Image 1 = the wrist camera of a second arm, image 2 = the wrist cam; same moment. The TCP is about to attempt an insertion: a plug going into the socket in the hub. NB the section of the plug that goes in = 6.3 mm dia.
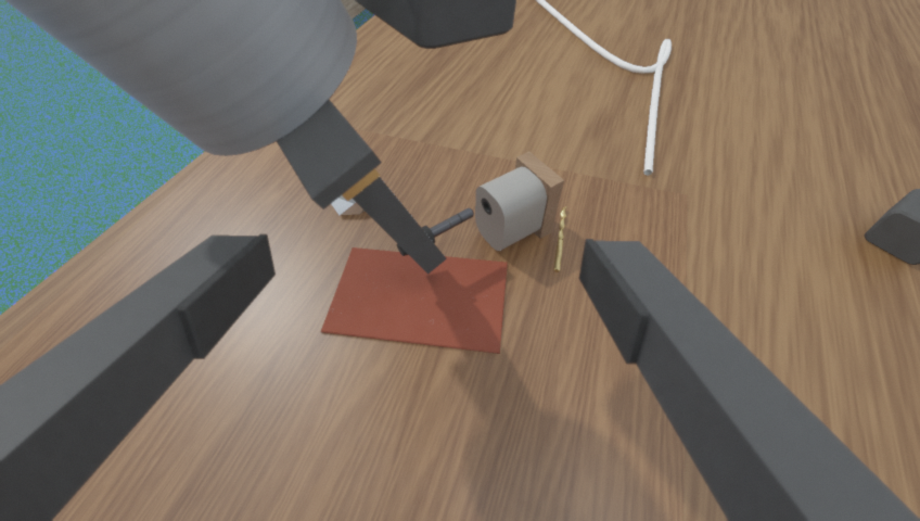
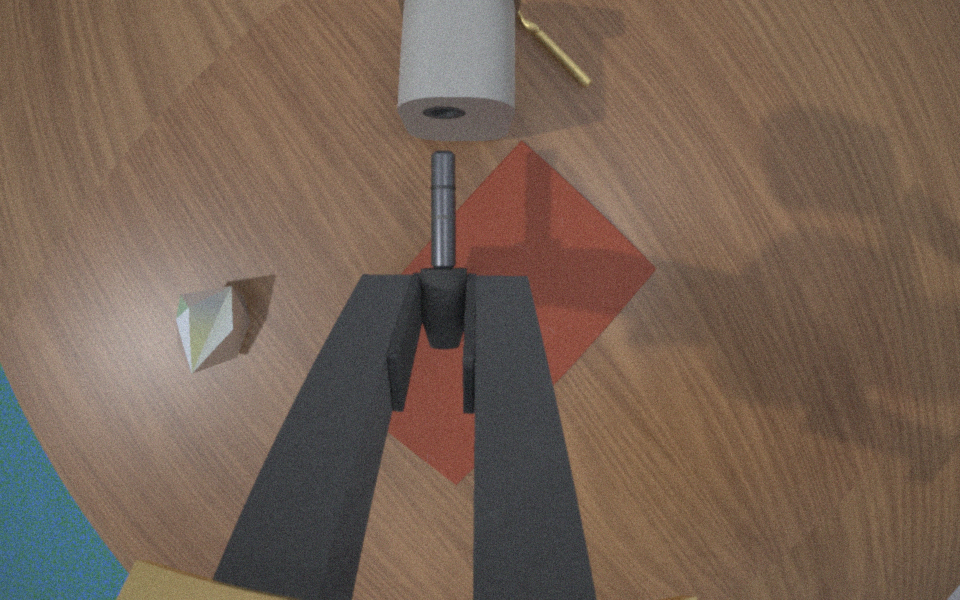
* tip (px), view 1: (471, 211)
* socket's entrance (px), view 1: (486, 206)
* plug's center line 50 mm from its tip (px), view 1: (400, 250)
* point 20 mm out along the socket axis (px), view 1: (459, 219)
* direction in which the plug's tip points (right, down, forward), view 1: [0.83, -0.47, 0.30]
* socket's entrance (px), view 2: (444, 112)
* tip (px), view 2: (443, 151)
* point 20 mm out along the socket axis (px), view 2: (442, 186)
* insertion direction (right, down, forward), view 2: [0.01, -0.99, -0.11]
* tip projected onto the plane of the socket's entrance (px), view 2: (444, 110)
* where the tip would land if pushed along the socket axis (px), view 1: (486, 204)
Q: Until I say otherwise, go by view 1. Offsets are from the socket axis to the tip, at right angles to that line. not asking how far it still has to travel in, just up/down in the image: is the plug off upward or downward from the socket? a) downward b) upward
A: b
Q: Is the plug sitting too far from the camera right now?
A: No
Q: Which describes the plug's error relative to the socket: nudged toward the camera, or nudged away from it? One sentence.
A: It's nudged toward the camera.
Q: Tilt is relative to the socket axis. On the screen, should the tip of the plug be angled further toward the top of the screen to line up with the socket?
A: No
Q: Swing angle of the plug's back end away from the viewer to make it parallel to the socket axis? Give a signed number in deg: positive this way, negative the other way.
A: 0
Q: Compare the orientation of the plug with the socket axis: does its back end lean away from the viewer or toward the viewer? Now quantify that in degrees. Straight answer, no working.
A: 0°
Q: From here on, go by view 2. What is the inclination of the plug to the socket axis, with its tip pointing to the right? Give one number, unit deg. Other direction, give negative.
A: -1
